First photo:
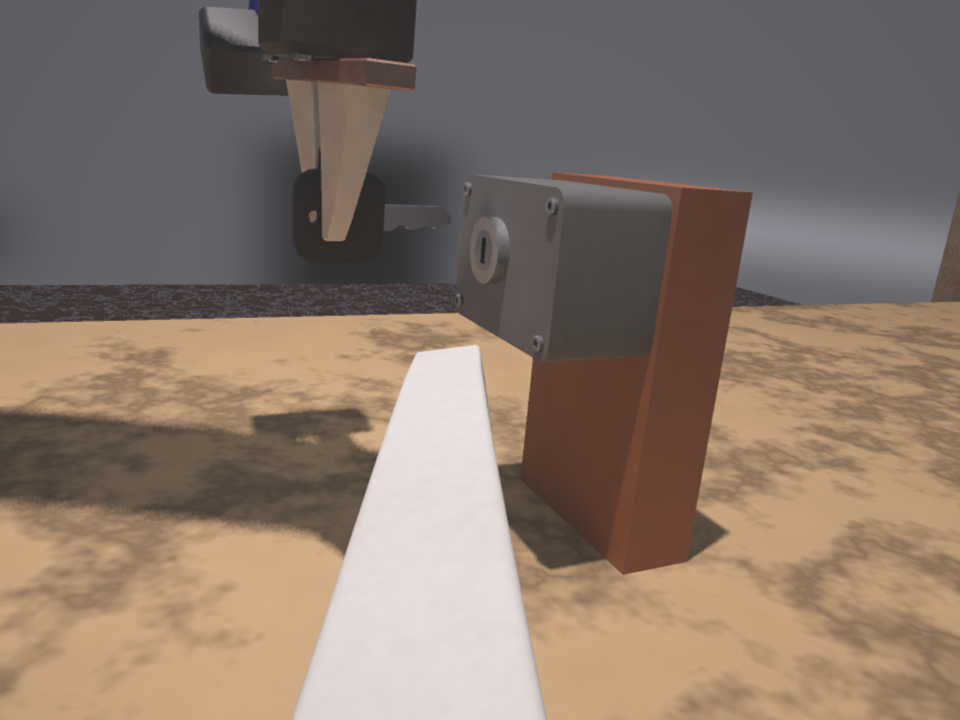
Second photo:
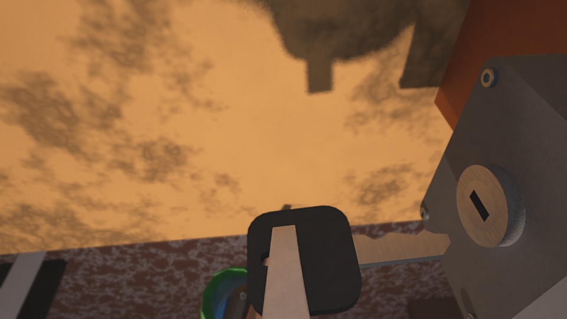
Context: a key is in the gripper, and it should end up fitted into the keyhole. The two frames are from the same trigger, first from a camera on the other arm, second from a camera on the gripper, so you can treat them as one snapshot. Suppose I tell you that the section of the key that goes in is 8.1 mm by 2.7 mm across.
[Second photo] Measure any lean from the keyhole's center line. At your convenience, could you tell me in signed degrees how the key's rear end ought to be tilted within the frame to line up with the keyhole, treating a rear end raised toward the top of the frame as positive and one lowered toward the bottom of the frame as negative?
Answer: +2°
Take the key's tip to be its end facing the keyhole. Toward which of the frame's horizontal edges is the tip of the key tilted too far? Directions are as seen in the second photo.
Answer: Toward the top edge
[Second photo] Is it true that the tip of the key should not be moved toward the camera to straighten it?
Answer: Yes
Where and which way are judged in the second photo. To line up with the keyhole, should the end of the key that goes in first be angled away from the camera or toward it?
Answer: away
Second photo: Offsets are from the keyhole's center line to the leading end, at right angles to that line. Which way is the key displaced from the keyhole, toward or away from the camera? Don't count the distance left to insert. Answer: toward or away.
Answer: toward
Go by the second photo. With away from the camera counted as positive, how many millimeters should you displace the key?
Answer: 5.4 mm
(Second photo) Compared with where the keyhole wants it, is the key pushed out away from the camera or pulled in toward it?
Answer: Pulled in
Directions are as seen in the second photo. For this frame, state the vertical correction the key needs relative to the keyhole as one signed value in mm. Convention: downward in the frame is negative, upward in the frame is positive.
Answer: +8.5 mm
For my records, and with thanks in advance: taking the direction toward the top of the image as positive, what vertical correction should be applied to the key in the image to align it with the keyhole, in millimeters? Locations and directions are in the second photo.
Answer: +8.5 mm
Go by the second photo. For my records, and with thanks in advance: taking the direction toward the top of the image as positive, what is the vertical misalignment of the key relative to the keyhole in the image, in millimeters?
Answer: -8.5 mm
